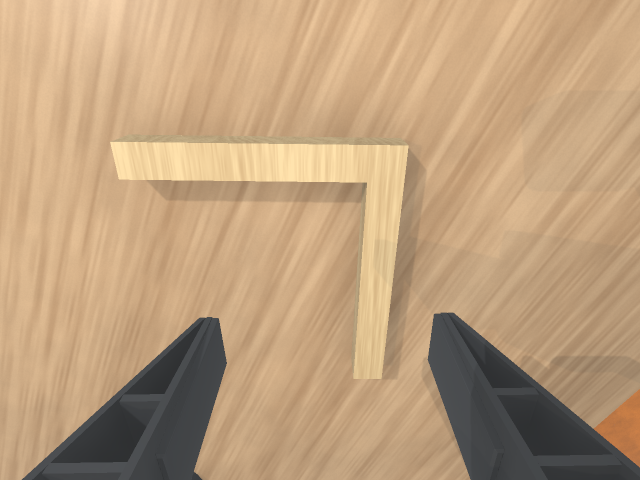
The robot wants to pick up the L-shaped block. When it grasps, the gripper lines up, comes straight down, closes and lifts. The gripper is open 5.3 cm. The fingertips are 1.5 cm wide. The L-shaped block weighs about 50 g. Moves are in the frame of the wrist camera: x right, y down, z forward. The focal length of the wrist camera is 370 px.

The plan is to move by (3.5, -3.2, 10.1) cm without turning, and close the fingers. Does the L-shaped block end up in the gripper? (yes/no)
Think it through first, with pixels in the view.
Open fingertips: (339, 227) and (439, 225)
Their height above the table: 1.0 cm
Way in: clear.
The fingers overlap it by 0.8 cm from their tips.
Width at the pads: 1.7 cm
Once gripped, the pads press on it head-on.
Weight: about 50 g
Center of mass: (321, 225), 3.0 cm horizontally from the middle of where it's gripped
The pads can hold that.
Answer: yes

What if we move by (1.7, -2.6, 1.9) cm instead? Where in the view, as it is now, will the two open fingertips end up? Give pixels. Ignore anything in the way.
(295, 238) and (467, 234)
